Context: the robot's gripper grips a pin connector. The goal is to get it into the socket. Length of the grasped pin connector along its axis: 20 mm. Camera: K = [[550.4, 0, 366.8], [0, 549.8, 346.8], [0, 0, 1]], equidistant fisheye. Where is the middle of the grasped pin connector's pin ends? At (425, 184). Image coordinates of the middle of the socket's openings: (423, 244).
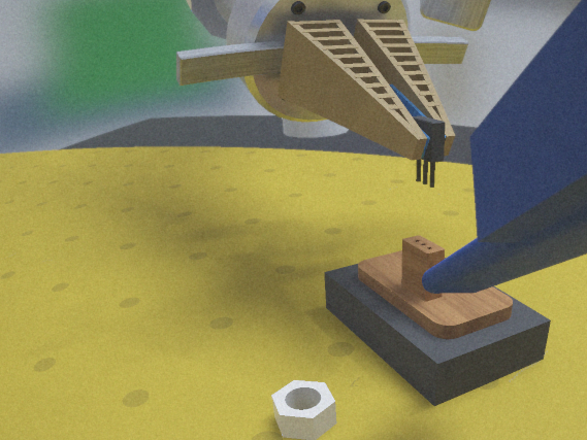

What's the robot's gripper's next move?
It's lined up and straight, so guide it straight in.
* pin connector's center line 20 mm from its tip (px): (426, 119)
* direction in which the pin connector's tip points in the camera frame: [0.01, 0.84, 0.55]
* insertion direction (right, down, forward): [0.01, 0.84, 0.55]
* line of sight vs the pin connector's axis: 74 degrees
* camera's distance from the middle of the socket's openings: 17.6 cm
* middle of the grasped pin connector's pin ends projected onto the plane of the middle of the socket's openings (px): (423, 244)
